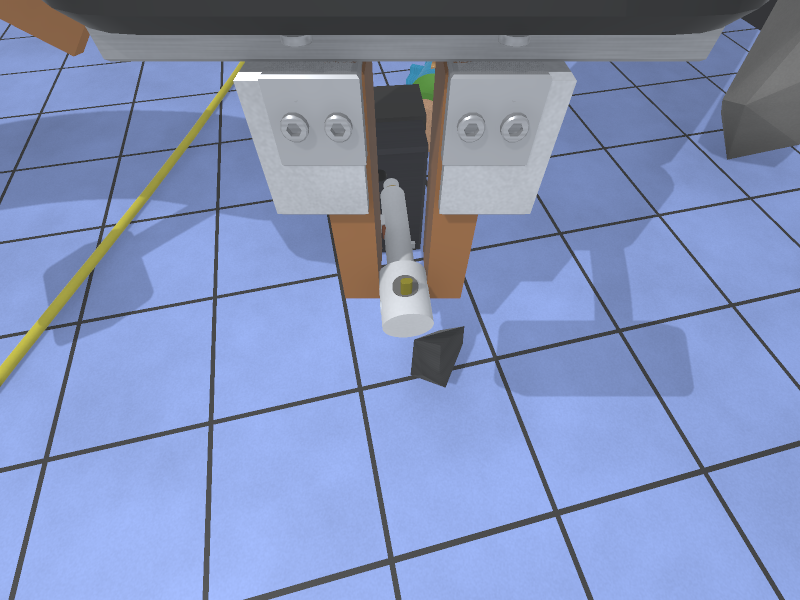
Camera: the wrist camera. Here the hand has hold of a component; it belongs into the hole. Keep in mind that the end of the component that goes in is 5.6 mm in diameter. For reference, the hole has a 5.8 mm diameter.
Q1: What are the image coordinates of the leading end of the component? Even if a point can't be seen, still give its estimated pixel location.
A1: [391, 183]

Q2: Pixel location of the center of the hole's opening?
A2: [379, 175]

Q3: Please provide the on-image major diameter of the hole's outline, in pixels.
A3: 15 px

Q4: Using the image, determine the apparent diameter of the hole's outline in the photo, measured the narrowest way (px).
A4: 12 px

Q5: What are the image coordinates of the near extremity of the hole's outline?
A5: [378, 169]

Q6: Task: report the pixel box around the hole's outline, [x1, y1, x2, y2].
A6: [372, 169, 386, 181]

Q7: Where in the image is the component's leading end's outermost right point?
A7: [398, 183]

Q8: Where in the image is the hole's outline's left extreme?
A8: [372, 176]

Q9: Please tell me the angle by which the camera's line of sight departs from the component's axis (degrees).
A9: 42°

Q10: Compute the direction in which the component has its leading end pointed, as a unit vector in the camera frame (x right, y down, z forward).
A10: [-0.10, -0.85, 0.51]

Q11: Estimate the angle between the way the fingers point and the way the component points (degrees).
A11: 97°

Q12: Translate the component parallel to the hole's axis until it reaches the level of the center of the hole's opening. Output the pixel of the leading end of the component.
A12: [388, 166]

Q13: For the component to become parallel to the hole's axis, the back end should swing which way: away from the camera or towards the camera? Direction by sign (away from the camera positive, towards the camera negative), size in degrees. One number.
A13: -1

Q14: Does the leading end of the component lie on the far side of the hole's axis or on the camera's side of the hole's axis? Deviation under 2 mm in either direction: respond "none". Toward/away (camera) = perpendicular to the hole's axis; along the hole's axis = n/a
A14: Camera's side

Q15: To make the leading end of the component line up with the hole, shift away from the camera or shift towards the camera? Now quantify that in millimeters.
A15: Away, 3.8 mm
